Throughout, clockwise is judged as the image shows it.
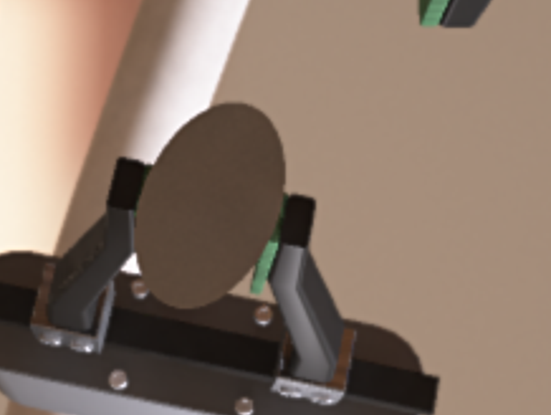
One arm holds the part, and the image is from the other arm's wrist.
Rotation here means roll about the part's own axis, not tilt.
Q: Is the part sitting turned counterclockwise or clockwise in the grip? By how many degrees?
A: 11 degrees clockwise
